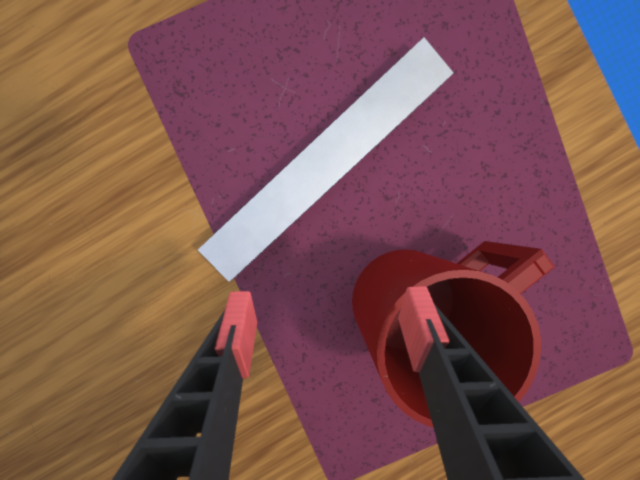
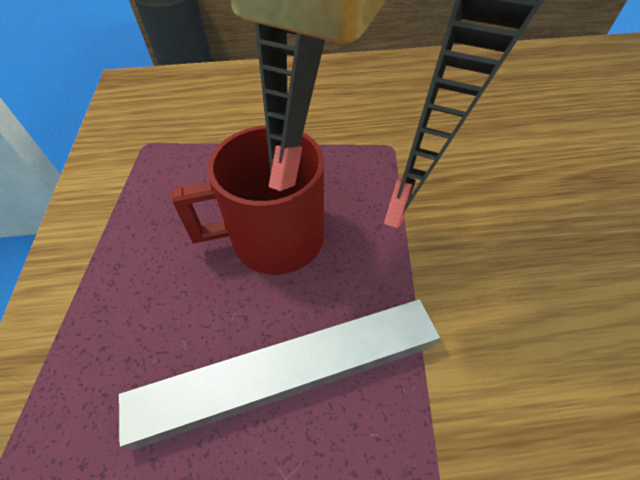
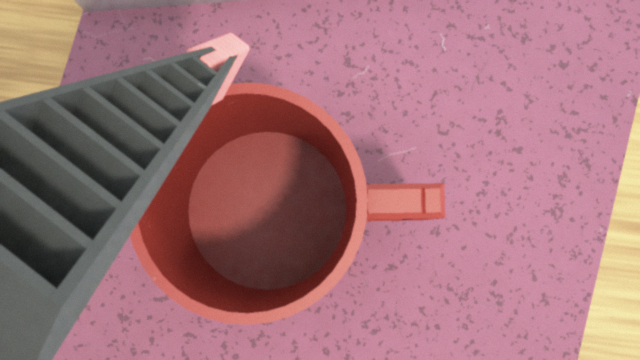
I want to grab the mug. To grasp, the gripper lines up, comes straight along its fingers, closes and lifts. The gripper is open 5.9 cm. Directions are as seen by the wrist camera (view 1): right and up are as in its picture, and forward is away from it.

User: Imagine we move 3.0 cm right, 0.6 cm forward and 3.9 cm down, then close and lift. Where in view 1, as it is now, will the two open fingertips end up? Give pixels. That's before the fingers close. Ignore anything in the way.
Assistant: [328, 397] and [468, 392]

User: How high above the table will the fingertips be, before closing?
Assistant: 9.6 cm

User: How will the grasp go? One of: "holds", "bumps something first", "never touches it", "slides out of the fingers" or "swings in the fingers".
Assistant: never touches it
